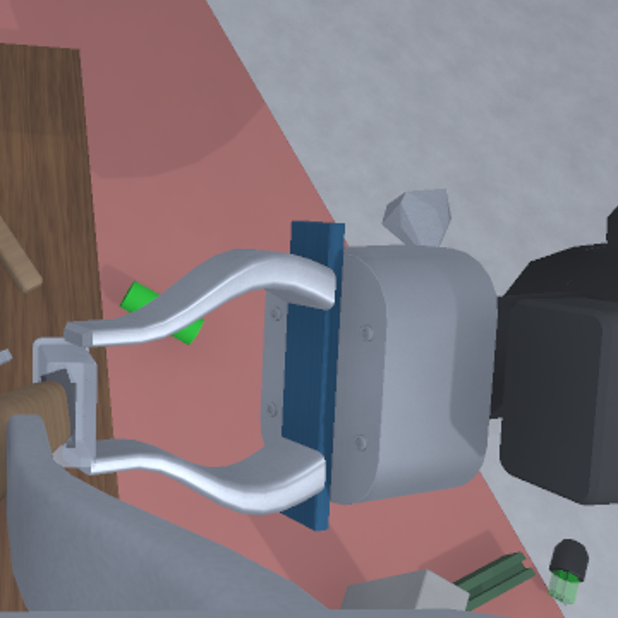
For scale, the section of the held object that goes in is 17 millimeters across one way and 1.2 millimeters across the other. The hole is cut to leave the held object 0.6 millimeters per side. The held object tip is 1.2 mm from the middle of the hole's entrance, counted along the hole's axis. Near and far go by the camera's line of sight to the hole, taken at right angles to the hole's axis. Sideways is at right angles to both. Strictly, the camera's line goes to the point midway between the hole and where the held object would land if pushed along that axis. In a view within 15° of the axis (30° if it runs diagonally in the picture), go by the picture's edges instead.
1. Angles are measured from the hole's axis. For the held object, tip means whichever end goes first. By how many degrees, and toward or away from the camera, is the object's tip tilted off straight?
15 degrees, away from the camera.
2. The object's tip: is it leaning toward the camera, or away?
away
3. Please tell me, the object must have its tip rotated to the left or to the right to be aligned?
To the left.
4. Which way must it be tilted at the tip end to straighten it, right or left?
left
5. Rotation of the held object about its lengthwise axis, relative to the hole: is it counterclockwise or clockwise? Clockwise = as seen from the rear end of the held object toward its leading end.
Counterclockwise
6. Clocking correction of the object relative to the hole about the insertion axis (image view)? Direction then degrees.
CW 8 deg
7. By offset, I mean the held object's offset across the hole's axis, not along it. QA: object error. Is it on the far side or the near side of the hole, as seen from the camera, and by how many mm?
Near side, 4.6 mm
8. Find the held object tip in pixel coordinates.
(72, 398)
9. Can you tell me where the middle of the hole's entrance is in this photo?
(71, 415)
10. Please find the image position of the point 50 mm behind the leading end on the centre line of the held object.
(42, 416)
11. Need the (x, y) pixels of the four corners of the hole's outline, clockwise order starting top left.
(67, 383), (76, 383), (75, 448), (66, 448)
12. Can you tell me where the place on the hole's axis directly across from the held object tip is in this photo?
(71, 417)
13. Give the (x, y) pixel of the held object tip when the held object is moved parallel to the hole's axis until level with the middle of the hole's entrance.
(71, 397)
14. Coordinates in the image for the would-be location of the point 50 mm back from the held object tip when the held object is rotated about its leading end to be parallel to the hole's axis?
(100, 455)
